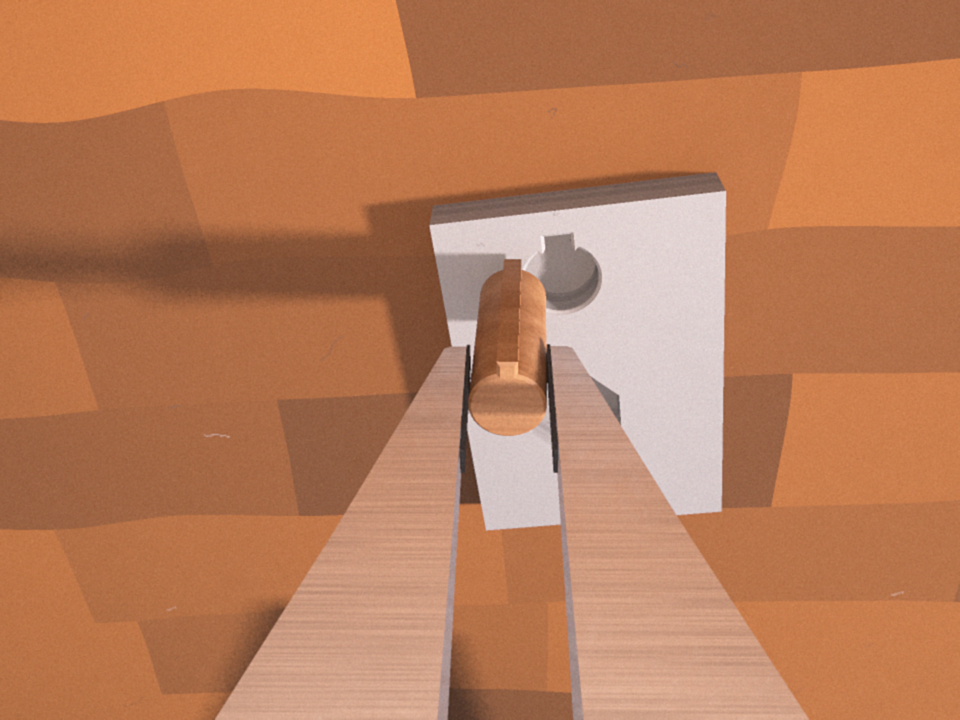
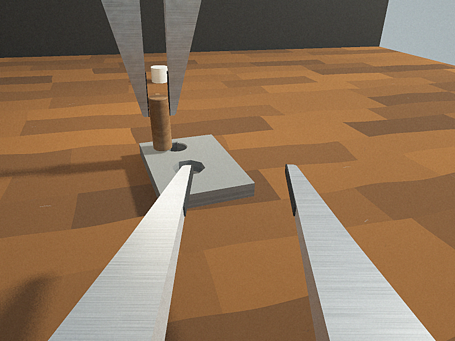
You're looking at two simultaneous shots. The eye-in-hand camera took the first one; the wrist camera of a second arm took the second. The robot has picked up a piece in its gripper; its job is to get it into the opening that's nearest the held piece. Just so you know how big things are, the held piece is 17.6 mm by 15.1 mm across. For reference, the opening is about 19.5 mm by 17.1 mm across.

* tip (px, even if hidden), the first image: (512, 296)
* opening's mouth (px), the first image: (561, 279)
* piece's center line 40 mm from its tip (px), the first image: (507, 399)
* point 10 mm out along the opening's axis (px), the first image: (563, 301)
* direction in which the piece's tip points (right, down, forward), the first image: [0.06, -0.56, 0.83]
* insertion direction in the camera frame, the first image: [0.03, -0.55, 0.83]
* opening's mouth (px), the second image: (176, 146)
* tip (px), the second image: (162, 147)
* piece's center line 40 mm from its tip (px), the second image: (158, 99)
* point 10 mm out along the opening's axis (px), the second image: (175, 135)
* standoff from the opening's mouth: 0.2 cm
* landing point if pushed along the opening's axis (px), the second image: (163, 149)
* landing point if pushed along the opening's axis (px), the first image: (512, 292)
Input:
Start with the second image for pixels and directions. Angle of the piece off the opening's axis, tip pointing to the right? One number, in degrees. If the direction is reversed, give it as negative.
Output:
+2
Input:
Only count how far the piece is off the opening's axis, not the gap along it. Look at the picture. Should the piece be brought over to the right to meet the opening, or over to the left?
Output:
right
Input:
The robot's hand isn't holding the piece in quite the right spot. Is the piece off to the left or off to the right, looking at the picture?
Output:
It's off to the left.
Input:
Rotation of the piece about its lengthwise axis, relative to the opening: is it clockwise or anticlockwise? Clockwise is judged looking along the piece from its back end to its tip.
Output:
clockwise
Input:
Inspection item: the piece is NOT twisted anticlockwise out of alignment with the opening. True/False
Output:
True
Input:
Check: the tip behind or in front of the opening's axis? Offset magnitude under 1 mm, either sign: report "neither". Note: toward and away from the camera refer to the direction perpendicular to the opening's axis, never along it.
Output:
in front
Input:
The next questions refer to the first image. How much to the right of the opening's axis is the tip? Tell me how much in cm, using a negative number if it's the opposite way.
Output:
-1.1
